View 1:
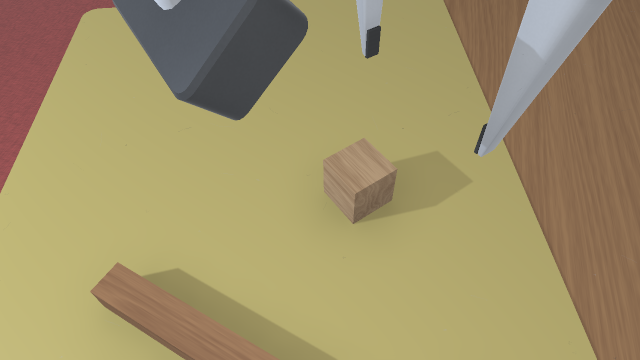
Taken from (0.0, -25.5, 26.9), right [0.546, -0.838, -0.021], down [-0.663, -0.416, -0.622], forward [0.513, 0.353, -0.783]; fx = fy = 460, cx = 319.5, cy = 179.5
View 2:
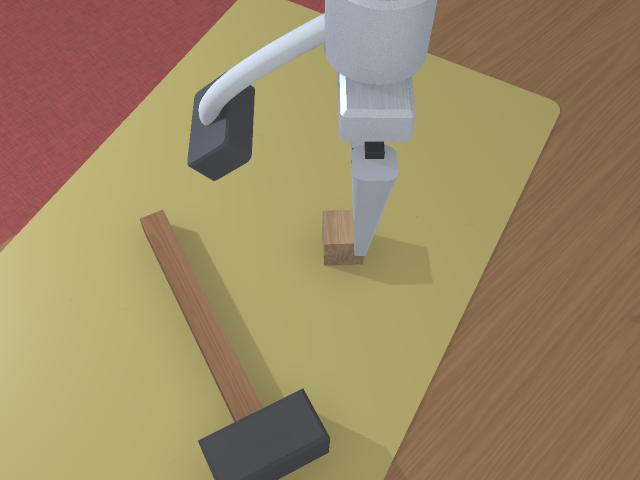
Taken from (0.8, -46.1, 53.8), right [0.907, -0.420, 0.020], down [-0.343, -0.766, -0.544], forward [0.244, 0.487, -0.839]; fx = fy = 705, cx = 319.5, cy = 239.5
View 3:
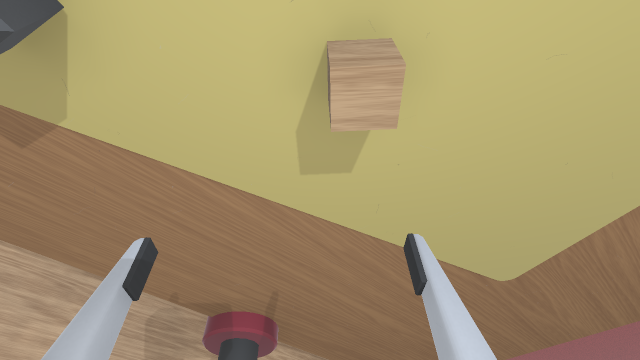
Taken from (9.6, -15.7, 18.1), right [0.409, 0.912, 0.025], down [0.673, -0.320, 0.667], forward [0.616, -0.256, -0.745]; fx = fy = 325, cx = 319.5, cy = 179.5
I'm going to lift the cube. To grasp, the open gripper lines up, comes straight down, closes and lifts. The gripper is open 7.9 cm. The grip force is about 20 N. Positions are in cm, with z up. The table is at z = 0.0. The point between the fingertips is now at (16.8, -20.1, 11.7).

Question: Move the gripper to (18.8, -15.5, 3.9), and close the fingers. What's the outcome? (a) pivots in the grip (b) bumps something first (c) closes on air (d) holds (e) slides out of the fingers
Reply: c

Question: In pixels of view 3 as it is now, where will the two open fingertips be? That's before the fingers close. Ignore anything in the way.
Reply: (312, 113) and (469, 112)

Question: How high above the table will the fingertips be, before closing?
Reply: 3.9 cm

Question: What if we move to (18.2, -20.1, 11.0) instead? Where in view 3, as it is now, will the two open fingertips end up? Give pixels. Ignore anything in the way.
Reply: (190, 247) and (409, 243)

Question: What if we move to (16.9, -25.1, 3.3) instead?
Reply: (139, 145) and (282, 144)

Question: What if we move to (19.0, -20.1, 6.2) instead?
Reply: (227, 175) and (391, 174)

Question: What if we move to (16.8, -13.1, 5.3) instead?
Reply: (346, 68) and (537, 68)
